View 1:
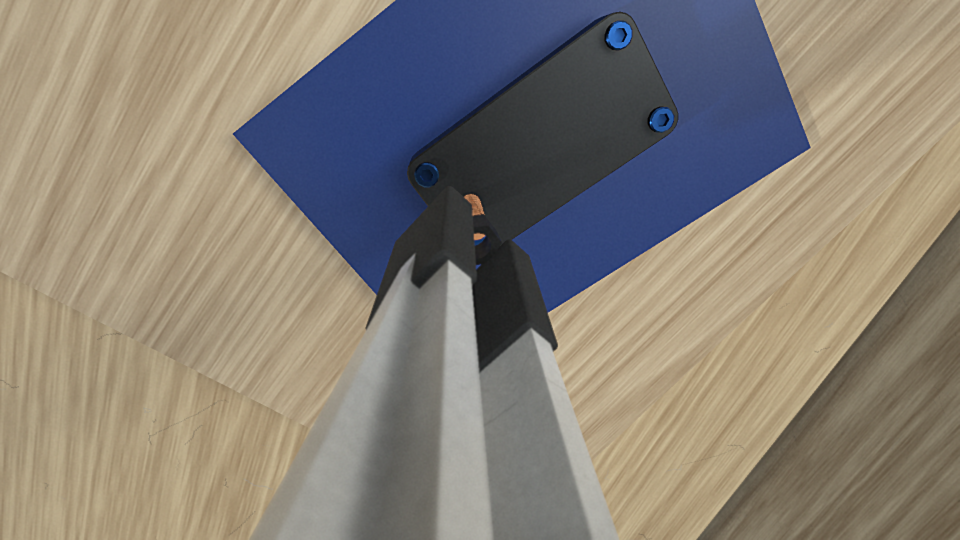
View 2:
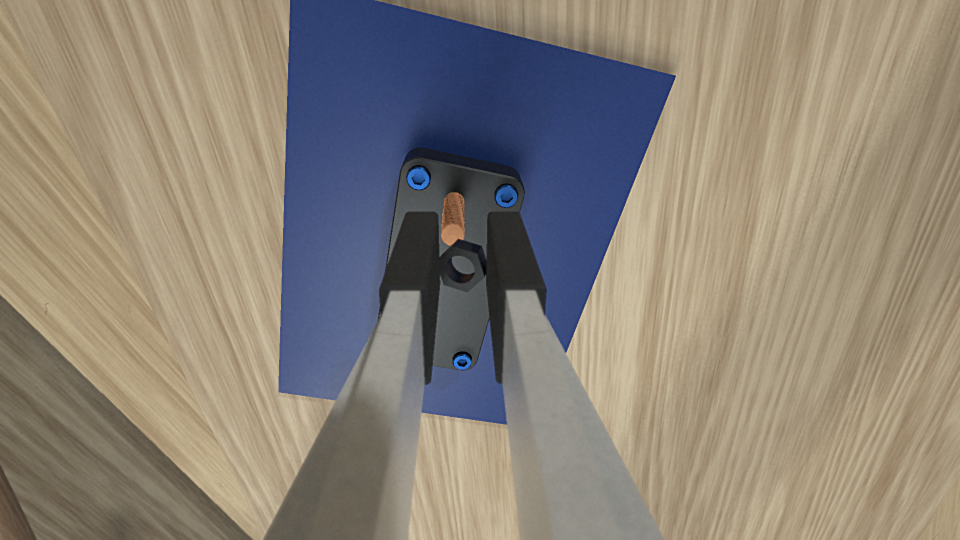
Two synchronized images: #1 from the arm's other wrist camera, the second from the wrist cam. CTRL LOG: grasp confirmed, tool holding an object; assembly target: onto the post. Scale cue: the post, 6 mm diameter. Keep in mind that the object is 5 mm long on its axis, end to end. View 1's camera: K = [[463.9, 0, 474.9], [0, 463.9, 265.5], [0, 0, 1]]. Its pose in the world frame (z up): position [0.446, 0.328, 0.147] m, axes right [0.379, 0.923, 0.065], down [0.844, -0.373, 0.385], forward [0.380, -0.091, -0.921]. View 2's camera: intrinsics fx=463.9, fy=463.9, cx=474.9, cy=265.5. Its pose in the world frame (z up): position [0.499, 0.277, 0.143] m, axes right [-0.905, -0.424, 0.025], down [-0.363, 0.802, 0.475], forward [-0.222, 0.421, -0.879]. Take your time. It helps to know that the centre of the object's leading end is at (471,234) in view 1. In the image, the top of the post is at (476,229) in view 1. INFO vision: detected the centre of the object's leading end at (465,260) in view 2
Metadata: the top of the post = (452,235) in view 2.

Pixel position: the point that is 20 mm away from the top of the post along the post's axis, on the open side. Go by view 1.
(482,259)

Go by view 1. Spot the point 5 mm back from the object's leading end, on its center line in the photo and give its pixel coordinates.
(476,246)

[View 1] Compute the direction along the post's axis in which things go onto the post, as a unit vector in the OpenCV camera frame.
[-0.06, -0.38, 0.92]

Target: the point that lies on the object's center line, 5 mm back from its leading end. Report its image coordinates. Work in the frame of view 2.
(460,269)

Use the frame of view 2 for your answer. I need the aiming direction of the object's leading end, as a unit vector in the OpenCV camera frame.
[0.23, -0.39, 0.89]

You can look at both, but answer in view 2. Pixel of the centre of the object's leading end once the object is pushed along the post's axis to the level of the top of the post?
(465,238)

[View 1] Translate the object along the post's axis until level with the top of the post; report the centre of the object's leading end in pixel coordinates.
(468,218)

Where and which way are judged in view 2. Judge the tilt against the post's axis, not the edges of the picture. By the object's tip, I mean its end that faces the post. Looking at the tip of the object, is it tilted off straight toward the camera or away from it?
Away

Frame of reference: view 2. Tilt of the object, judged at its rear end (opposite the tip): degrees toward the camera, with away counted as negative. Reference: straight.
4.4°

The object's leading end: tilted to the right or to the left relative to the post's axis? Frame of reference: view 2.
right

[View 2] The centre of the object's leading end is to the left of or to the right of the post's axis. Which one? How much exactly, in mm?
right, 3.1 mm

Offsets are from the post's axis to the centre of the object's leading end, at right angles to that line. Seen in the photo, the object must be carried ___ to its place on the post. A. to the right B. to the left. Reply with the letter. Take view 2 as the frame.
B
